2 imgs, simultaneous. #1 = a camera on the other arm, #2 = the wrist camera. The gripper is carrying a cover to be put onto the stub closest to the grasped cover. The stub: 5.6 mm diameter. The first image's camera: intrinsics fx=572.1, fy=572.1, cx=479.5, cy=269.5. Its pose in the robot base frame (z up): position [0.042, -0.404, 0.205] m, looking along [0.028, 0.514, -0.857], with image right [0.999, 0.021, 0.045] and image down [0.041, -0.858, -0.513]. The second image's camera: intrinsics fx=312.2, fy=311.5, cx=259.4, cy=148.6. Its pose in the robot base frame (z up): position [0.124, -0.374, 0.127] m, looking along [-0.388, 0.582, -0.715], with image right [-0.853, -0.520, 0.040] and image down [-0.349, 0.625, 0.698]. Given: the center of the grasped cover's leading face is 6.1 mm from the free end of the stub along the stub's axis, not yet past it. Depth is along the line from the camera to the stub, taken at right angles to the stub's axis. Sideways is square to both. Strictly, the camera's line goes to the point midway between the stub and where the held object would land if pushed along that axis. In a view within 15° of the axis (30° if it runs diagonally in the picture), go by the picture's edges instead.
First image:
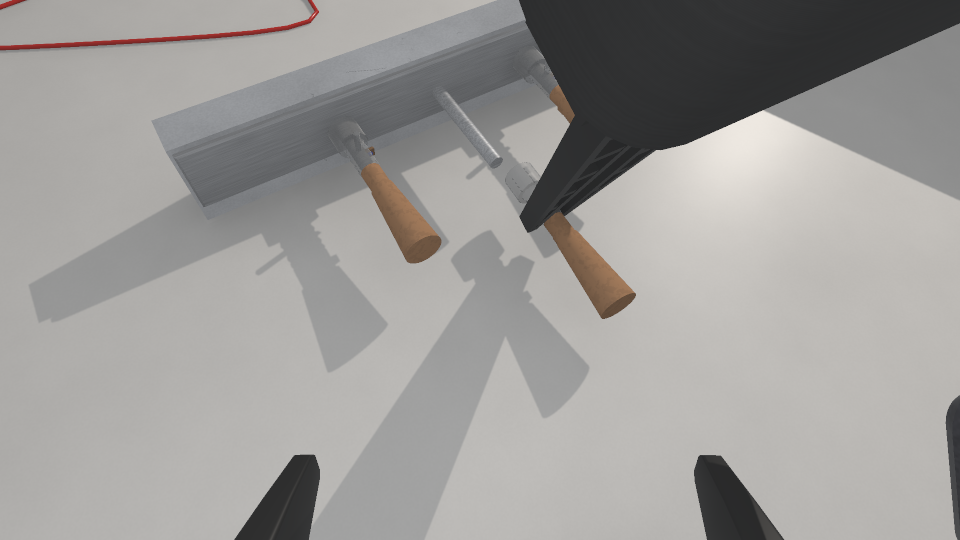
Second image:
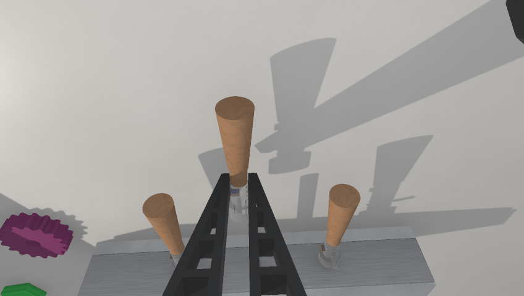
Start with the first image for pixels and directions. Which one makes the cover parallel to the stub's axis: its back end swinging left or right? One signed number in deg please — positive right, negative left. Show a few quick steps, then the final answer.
Leading end at [518, 173]
50 mm back along its center line: [593, 272]
If it were straight, that would be at [598, 270]
The difference has a component of 5.7 px left
At about 2.92 px/mm, that's 5.7 / 2.92 = 2.0 mm
Its back end leans asin(2.0 / 50) = 2° that way, so its leading end points right
Answer: 2
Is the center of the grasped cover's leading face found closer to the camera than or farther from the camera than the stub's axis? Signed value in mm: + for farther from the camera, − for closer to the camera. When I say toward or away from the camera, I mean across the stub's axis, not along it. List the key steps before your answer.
The first image: leading end at [518, 173], stub at [496, 162]
The second image: leading end at [240, 212], stub at [253, 224]
Let g be the gap along the axis, d the offset away from the first image's camera, and s the offset to the right in the first image
s ≈ 3.7 mm
In the first image it looks 8.4 mm out along the axis: 0.85 g + 0.53 d - 0.01 s = 8.4
In the second image it looks -6.0 mm across the axis (right is positive): -0.44 d - 0.9 s = -6.0
Solving: g = 6.1 mm, d = 6.1 mm
Answer: 6.1
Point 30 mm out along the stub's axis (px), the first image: [542, 218]
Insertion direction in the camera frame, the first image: [-0.53, -0.74, 0.41]
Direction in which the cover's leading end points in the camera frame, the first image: [-0.49, -0.76, 0.43]
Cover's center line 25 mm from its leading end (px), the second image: [238, 179]
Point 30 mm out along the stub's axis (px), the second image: [250, 187]
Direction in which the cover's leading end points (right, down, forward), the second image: [-0.01, 0.71, 0.70]
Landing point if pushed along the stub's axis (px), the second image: [241, 219]
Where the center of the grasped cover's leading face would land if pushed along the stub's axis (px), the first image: [509, 163]
